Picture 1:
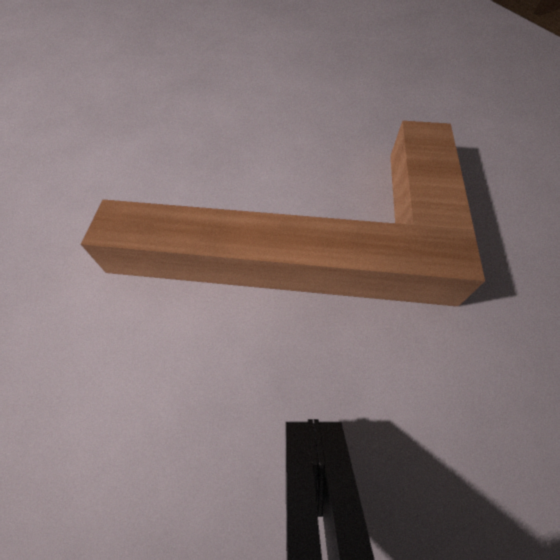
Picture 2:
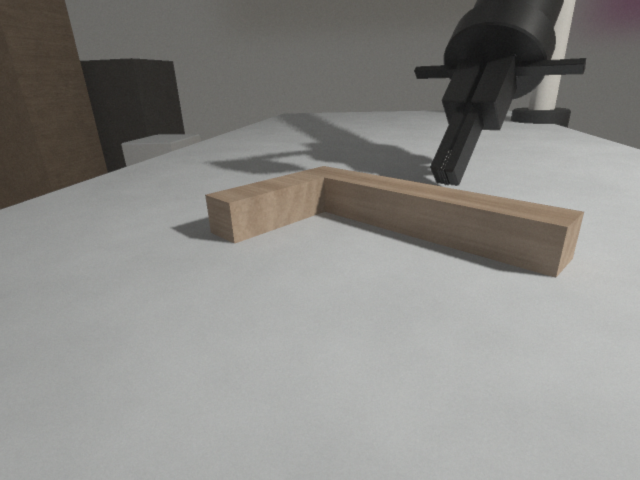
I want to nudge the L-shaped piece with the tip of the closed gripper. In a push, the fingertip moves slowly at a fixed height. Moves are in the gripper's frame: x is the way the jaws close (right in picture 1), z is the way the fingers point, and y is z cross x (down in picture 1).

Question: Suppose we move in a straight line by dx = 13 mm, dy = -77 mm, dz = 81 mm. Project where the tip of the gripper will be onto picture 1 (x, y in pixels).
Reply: (329, 194)

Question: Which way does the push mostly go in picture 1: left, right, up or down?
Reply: up

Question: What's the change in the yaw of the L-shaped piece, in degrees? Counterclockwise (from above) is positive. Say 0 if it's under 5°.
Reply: 0
